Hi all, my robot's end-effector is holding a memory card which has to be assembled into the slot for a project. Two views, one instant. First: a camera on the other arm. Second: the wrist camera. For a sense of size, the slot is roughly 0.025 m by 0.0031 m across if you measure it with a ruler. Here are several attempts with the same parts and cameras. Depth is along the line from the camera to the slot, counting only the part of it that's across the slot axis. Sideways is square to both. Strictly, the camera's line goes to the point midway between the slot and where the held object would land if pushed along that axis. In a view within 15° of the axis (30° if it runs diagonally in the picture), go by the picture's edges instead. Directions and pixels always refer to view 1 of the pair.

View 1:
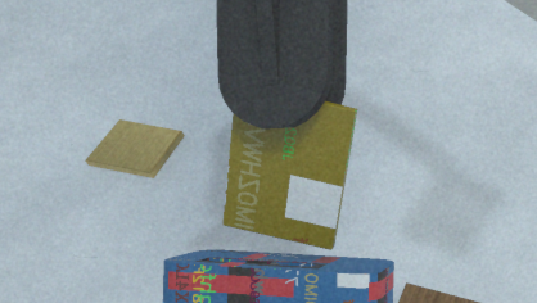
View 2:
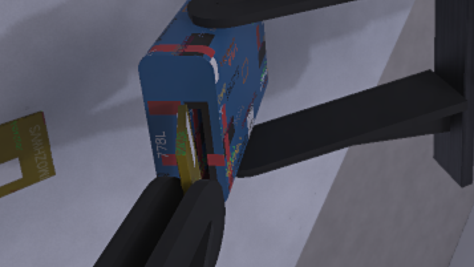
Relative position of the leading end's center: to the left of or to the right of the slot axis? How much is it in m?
right, 0.0042 m

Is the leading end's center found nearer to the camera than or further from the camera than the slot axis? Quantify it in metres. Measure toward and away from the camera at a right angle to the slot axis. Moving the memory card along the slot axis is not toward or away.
nearer, 0.0016 m

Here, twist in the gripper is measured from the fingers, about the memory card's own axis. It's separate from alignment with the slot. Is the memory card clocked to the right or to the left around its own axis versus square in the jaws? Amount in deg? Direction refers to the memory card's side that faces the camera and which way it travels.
right, 9.3°

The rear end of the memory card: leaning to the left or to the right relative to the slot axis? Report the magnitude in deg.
right, 4.4°

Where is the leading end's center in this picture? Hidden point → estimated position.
(279, 236)

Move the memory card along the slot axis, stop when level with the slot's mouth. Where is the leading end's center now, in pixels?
(278, 263)

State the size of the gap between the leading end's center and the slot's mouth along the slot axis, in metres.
0.0059 m

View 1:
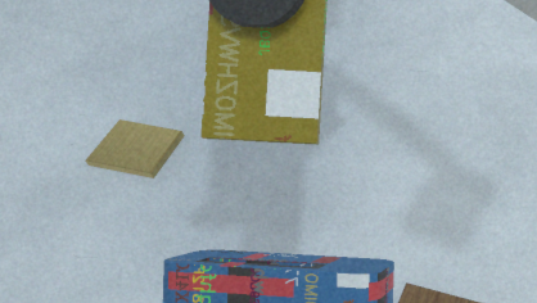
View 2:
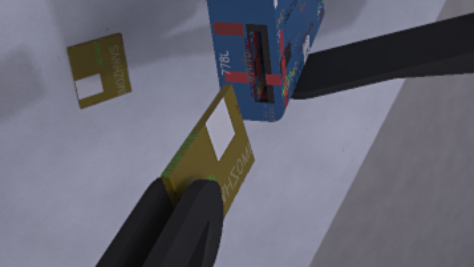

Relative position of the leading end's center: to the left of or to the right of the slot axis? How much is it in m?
left, 0.0003 m

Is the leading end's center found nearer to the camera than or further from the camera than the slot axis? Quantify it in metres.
nearer, 0.0032 m

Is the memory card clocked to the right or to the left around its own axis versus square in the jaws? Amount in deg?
right, 8.5°

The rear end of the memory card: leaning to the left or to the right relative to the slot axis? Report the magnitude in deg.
right, 1.6°

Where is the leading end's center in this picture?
(260, 141)

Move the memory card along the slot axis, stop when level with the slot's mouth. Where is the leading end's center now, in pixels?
(256, 264)

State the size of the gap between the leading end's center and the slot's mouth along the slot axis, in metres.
0.0264 m

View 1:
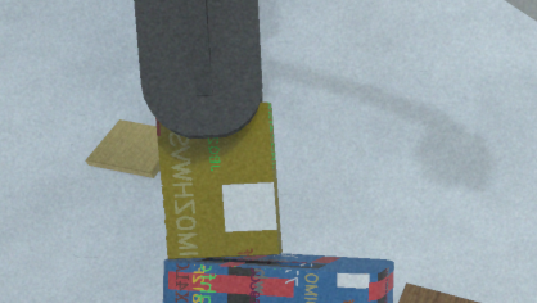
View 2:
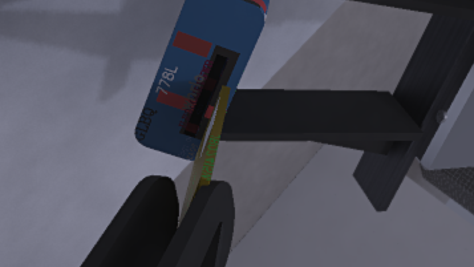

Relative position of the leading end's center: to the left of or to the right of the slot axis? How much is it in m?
left, 0.0066 m

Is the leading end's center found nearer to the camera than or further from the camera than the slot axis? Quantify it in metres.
nearer, 0.0012 m

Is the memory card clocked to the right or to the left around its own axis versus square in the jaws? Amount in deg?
left, 23.1°

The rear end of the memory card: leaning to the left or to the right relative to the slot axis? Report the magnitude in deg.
left, 5.7°

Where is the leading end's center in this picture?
(225, 256)

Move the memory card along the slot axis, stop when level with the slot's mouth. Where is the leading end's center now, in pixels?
(225, 263)

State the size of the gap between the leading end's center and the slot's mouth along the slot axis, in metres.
0.0016 m

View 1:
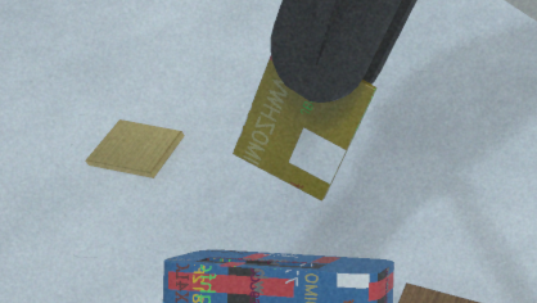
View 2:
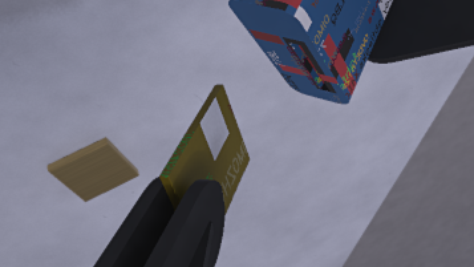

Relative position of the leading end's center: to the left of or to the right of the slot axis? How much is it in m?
right, 0.0040 m

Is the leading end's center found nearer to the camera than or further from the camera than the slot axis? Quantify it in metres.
further, 0.0147 m

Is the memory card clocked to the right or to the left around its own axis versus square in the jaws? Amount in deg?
right, 10.6°

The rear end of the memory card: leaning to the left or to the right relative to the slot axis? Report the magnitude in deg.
right, 17.3°

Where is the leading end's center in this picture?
(279, 176)

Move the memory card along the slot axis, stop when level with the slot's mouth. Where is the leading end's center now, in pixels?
(276, 251)

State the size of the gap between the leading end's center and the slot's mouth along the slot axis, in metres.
0.0183 m
